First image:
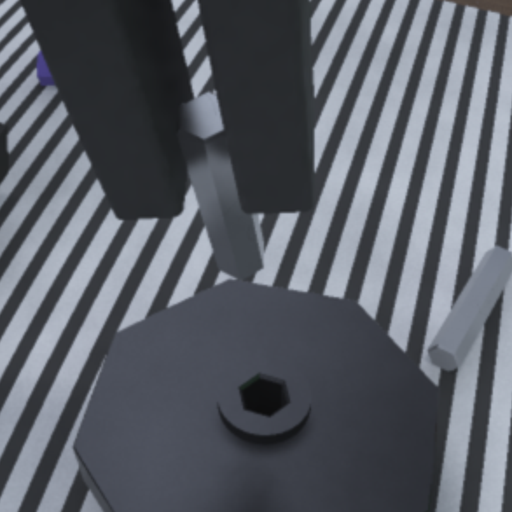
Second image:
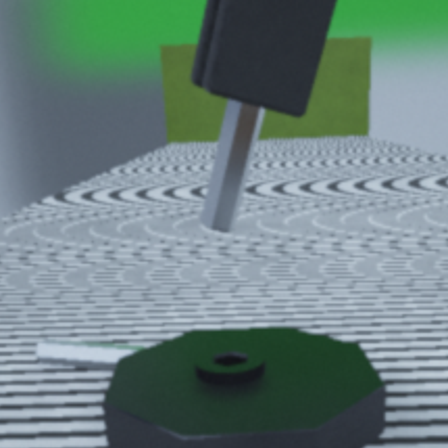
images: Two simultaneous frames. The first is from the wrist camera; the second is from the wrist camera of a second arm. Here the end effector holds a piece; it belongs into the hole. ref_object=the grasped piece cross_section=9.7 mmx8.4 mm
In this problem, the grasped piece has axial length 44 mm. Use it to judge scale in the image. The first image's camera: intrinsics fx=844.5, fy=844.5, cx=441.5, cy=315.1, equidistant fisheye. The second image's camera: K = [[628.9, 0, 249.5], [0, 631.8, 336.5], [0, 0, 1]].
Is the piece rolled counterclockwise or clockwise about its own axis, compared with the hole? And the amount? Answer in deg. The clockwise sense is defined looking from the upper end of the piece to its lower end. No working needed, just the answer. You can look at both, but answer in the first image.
Clockwise, 12 degrees
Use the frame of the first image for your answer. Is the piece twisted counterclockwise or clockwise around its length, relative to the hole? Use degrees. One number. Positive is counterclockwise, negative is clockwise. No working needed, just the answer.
-12
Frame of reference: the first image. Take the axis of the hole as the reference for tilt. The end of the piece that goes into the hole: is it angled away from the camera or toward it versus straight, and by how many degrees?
Away from the camera, 16°
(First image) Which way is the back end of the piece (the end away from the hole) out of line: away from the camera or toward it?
Toward it
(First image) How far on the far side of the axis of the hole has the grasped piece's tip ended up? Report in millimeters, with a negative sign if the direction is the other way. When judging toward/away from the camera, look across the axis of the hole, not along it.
+2.7
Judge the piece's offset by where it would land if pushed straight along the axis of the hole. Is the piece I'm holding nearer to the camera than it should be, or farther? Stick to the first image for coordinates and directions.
It's farther than it should be.
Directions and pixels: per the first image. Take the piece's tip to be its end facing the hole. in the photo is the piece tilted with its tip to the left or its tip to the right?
right
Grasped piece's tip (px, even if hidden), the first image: (241, 259)
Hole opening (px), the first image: (264, 394)
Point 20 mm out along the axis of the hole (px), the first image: (266, 338)
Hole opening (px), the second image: (229, 358)
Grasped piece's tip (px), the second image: (216, 227)
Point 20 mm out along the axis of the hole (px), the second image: (226, 293)
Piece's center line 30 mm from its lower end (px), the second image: (245, 111)
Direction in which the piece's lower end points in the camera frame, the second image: [-0.26, 0.89, 0.38]
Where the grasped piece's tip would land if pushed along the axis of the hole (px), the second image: (224, 366)
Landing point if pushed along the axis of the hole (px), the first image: (242, 384)
